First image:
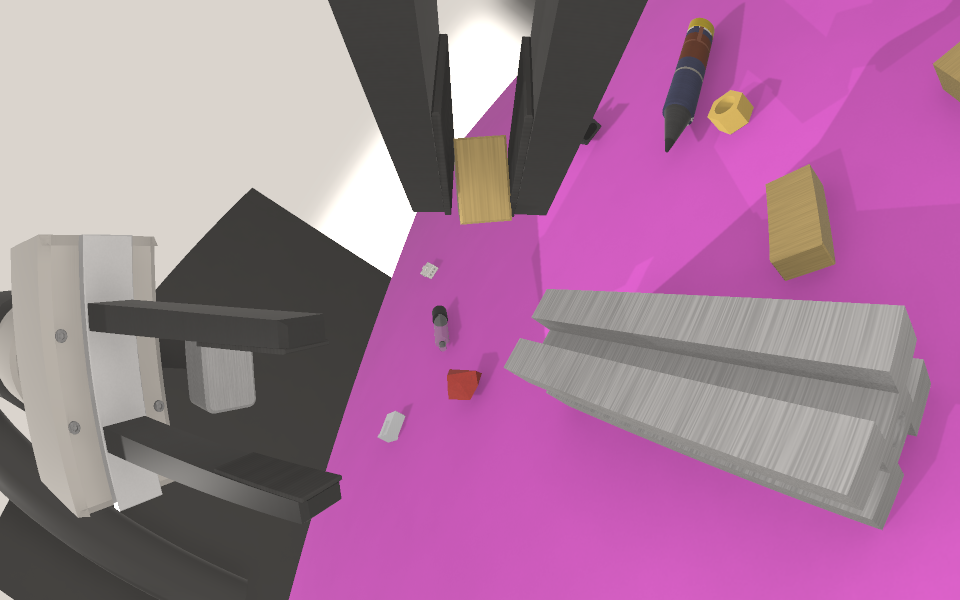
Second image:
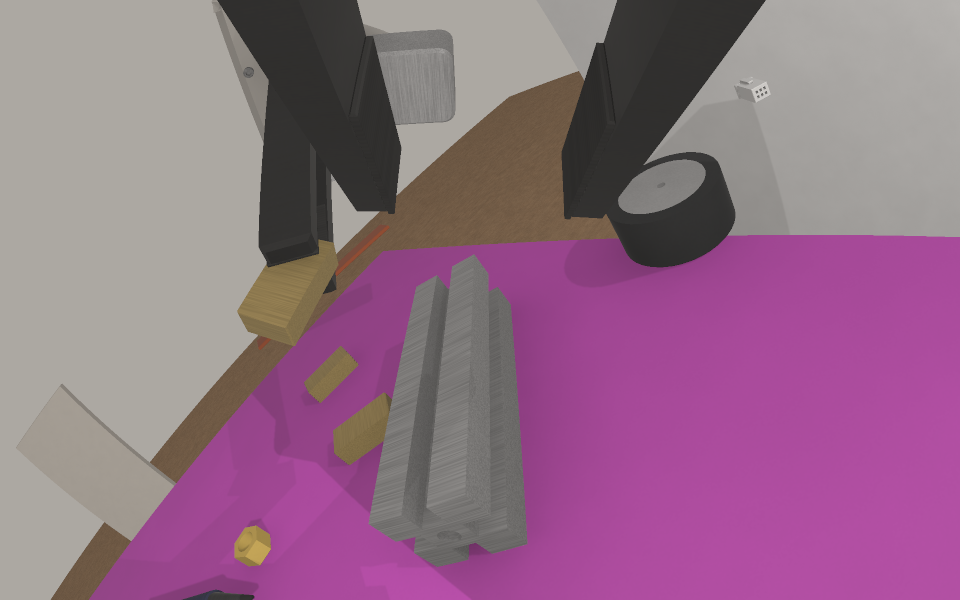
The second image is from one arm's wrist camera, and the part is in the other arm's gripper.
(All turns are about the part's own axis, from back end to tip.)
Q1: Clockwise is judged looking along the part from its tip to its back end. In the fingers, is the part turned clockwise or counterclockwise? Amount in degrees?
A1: clockwise, 6 degrees
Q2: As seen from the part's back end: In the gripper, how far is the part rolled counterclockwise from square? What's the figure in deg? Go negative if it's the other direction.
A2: +6
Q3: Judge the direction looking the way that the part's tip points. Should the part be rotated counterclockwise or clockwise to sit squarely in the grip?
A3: clockwise
